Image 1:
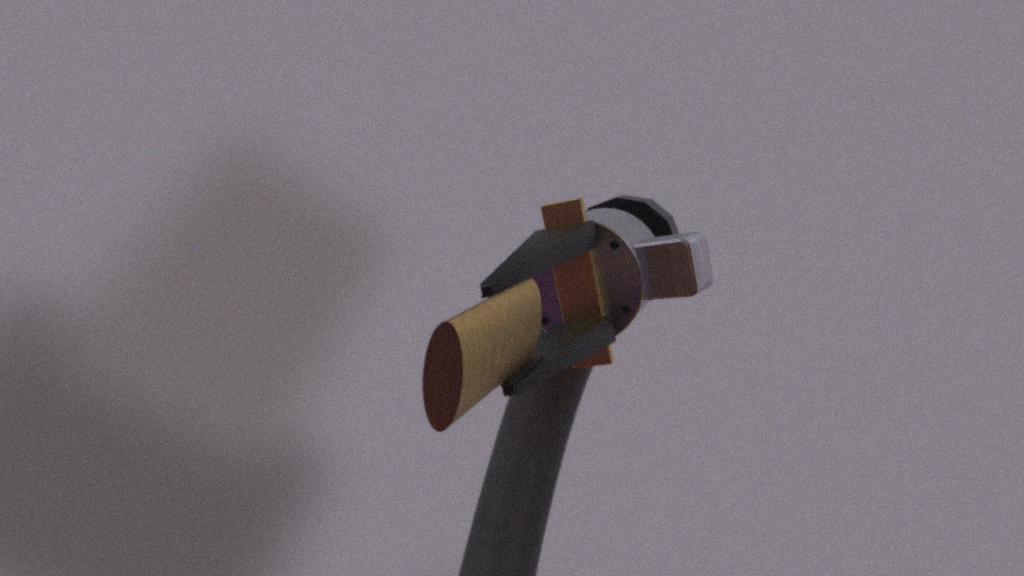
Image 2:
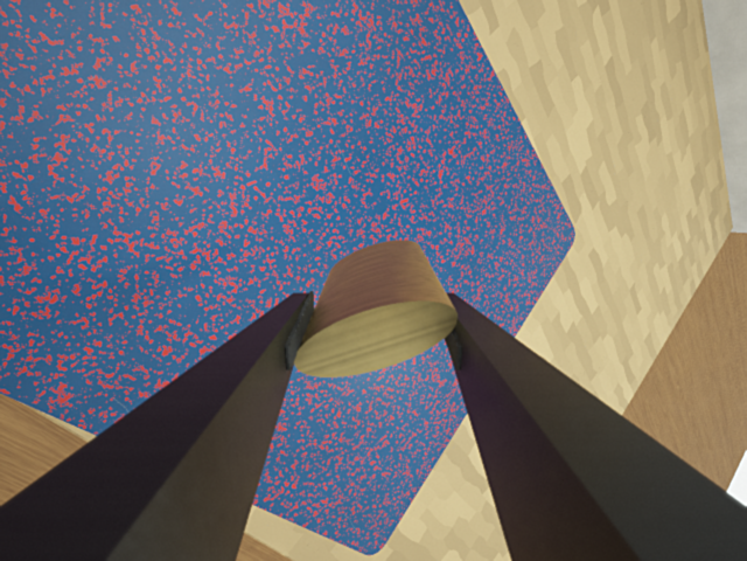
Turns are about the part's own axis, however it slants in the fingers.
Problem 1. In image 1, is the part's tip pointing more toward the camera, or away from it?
toward

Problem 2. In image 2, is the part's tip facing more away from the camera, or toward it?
away

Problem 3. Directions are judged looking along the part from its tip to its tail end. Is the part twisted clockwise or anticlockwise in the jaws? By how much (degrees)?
clockwise, 19.0°
